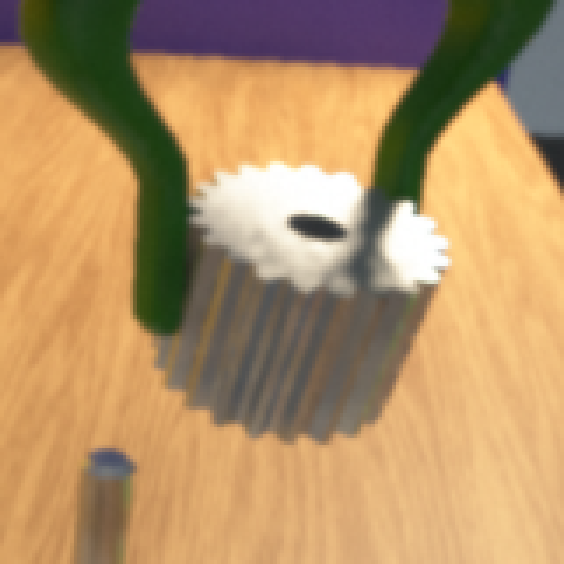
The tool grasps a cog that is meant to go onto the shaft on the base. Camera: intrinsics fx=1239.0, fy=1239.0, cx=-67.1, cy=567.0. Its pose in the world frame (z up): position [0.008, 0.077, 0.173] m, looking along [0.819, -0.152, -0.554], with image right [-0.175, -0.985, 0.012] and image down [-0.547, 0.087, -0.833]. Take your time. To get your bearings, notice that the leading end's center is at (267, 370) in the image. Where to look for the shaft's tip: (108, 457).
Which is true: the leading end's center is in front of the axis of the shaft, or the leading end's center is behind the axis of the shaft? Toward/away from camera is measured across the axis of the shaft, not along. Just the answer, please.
behind

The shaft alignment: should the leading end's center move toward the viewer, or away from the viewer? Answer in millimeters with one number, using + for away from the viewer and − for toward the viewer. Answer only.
-23

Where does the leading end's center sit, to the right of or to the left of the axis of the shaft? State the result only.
right

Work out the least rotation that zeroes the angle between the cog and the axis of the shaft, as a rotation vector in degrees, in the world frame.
[-2, 12, 0]

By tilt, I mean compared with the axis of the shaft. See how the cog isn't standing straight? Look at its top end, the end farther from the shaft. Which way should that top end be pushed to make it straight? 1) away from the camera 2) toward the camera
1

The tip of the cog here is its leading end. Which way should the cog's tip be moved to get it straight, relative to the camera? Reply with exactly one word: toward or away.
toward

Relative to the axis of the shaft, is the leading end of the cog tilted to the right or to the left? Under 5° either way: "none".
left

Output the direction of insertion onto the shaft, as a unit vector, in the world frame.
[0.00, 0.00, -1.00]

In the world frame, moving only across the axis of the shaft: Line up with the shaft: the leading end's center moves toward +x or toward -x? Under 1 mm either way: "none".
-x

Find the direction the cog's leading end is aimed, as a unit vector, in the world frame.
[0.20, 0.04, -0.98]

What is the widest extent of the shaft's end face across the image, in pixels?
40

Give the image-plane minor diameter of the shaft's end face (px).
19

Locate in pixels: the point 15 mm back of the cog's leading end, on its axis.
(301, 270)

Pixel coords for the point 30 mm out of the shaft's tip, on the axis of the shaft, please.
(134, 210)

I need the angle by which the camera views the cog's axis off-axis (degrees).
57

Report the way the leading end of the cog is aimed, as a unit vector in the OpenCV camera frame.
[-0.09, 0.71, 0.70]

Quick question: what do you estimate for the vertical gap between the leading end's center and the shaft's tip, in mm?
3

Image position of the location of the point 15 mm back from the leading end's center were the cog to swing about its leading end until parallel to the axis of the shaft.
(287, 259)

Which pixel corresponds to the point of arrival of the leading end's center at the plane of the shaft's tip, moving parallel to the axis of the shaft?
(263, 393)
